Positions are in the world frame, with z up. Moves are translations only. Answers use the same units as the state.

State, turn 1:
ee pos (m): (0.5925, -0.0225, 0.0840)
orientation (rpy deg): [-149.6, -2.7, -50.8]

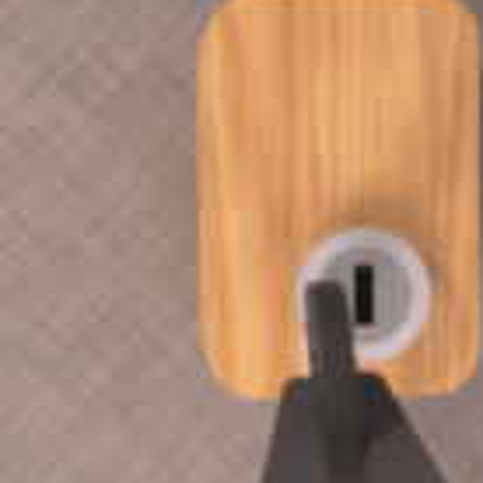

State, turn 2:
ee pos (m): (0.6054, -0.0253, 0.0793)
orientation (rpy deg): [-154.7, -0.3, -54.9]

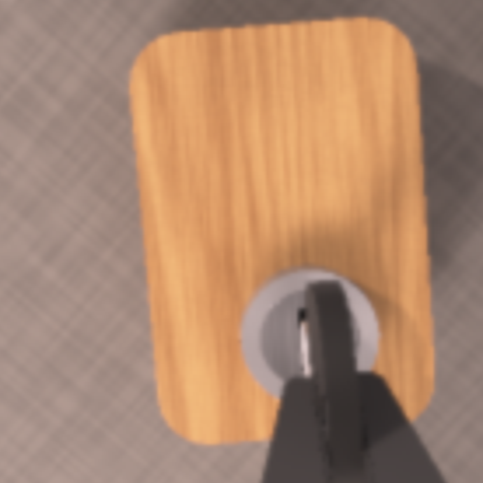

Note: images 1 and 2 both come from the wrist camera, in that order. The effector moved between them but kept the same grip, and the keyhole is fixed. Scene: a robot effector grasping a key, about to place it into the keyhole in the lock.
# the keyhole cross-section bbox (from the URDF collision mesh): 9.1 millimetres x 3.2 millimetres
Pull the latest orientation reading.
[-154.7, -0.3, -54.9]

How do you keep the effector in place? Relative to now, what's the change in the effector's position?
(0.0000, 0.0000, 0.0000)

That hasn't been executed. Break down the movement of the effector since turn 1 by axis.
(0.0129, -0.0028, -0.0047)
